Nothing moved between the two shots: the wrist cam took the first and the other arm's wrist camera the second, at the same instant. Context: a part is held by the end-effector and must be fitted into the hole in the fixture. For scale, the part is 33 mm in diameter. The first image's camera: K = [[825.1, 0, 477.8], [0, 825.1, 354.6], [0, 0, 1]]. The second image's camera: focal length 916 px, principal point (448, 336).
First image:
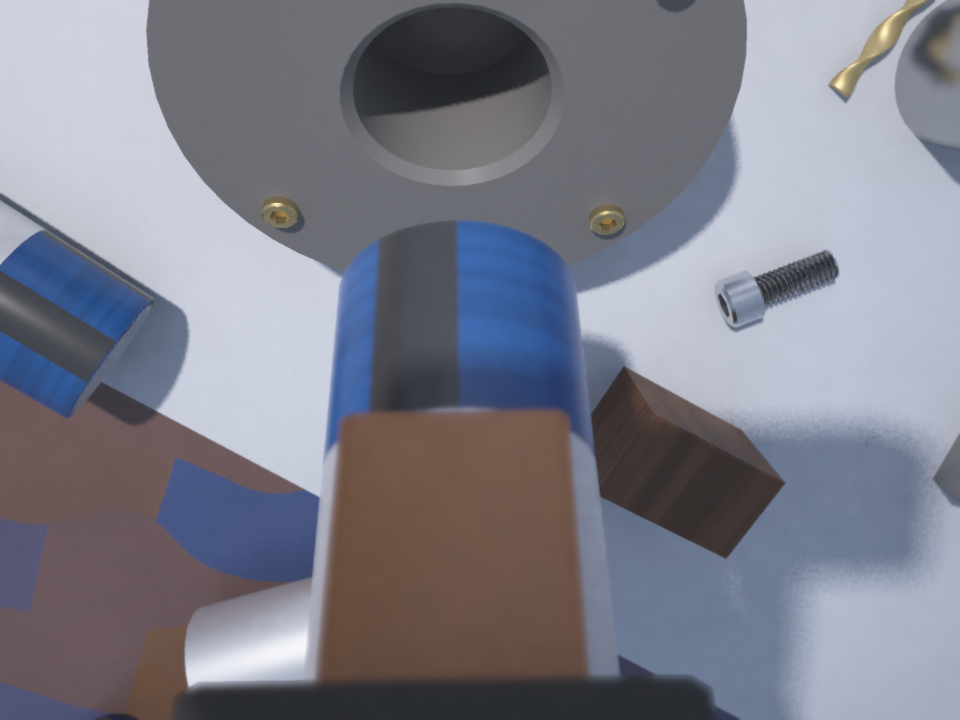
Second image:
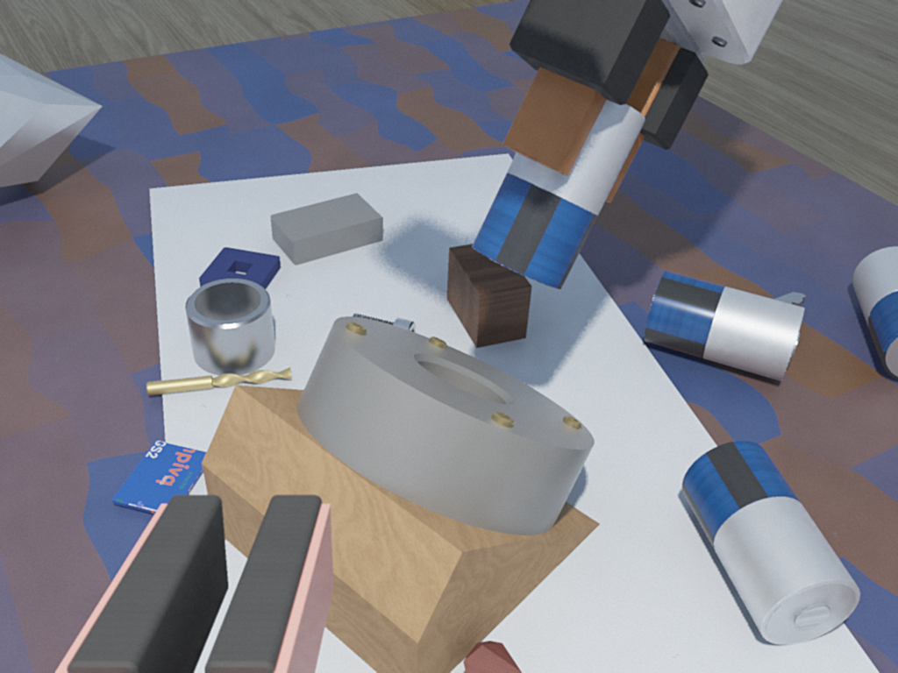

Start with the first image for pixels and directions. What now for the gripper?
It's lined up and straight, so push it straight in.
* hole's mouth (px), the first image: (452, 104)
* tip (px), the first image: (458, 299)
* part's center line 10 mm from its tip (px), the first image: (458, 359)
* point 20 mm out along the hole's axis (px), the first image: (455, 190)
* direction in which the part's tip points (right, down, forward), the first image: [-0.02, -0.83, 0.56]
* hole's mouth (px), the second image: (464, 378)
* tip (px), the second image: (516, 268)
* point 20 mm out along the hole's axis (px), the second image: (489, 325)
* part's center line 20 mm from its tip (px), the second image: (542, 213)
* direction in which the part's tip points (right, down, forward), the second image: [-0.43, 0.89, 0.16]
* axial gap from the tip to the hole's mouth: 41.1 mm
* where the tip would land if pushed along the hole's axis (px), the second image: (464, 378)
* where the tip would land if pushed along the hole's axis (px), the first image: (452, 104)
